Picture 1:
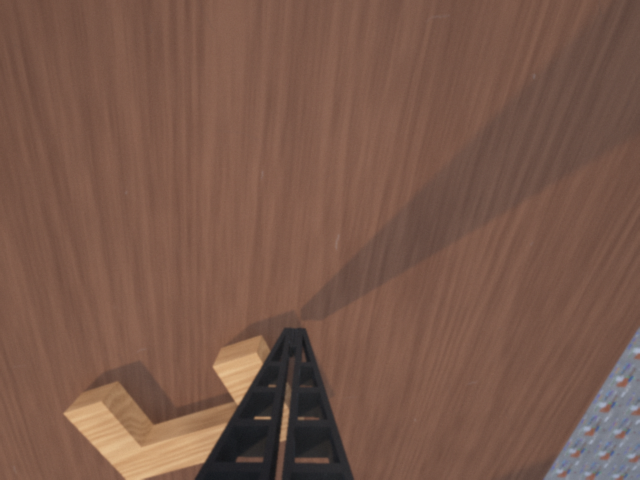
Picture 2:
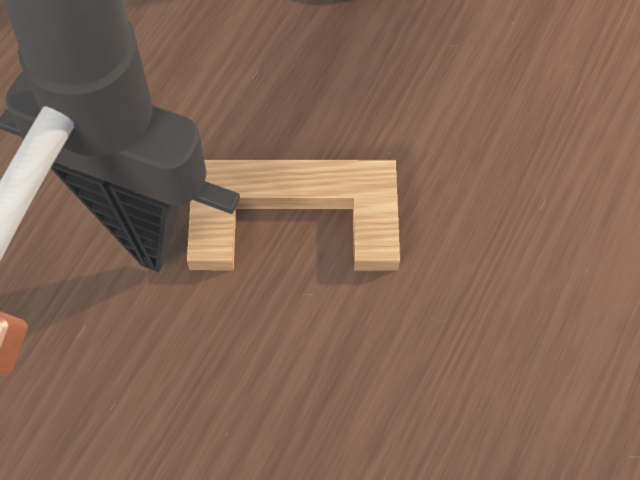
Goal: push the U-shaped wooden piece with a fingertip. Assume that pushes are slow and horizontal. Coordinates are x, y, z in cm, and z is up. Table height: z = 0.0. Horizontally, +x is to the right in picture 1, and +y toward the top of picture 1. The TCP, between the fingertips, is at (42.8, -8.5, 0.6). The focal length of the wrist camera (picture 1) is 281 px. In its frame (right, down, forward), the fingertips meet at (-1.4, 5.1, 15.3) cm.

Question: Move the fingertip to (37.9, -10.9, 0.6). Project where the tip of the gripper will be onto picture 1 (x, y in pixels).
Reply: (210, 367)

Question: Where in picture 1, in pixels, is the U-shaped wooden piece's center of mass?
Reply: (196, 421)

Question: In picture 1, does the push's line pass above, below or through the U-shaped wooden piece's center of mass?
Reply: Above it

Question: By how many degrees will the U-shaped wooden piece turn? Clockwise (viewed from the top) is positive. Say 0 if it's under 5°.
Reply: -15

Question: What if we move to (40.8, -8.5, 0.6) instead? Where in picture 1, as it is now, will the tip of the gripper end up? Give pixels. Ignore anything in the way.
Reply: (259, 333)

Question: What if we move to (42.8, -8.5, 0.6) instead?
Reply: (295, 332)

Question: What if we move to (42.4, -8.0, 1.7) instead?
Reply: (286, 339)

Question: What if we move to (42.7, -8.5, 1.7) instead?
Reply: (291, 347)
